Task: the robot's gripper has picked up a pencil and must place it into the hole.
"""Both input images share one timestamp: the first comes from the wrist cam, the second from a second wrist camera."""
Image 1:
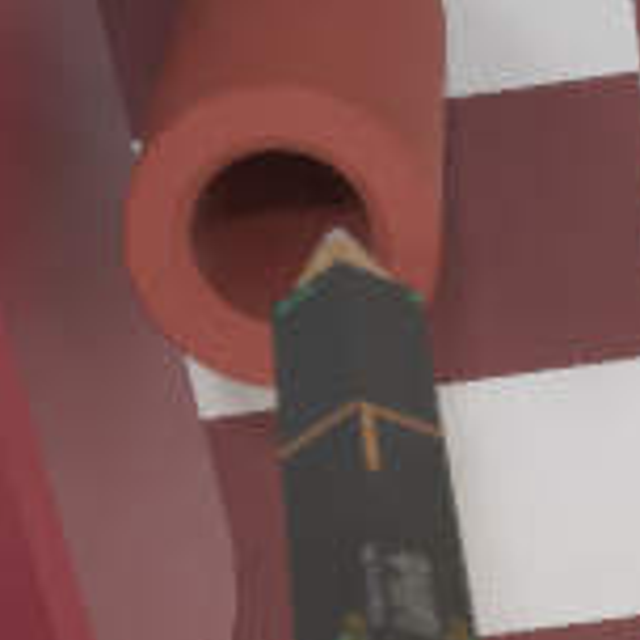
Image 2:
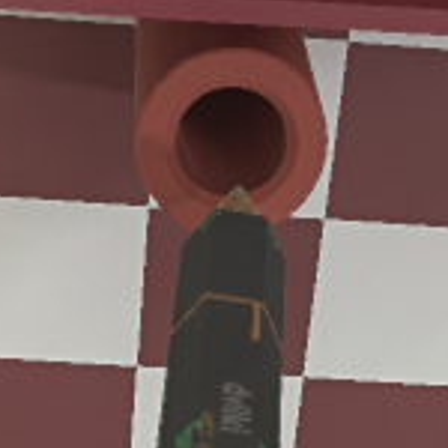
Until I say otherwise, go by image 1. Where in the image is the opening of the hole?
[280, 245]

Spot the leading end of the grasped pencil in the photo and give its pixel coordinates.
[337, 235]

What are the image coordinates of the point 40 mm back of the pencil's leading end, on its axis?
[376, 558]

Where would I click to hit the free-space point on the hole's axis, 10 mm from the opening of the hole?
[271, 305]

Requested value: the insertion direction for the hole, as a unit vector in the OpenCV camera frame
[-0.03, -0.57, 0.82]

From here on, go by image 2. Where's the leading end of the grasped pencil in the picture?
[238, 191]

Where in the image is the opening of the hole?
[231, 145]

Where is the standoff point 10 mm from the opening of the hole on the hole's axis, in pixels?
[235, 179]

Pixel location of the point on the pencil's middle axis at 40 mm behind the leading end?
[223, 385]

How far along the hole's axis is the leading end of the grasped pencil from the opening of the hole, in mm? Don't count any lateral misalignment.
2.5 mm

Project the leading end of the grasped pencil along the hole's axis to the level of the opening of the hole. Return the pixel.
[237, 182]

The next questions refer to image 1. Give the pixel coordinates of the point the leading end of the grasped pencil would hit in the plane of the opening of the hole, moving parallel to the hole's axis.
[338, 221]

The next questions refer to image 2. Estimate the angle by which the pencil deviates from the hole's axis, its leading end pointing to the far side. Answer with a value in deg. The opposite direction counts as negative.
-3.8

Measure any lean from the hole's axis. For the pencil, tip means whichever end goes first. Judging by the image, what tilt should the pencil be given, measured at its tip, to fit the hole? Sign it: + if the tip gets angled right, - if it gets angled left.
-5.3°

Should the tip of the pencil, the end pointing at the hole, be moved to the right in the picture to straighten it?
No

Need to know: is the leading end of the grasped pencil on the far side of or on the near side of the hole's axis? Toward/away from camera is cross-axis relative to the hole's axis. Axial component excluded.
far side

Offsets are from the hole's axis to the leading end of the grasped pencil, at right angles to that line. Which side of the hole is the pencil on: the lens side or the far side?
the far side
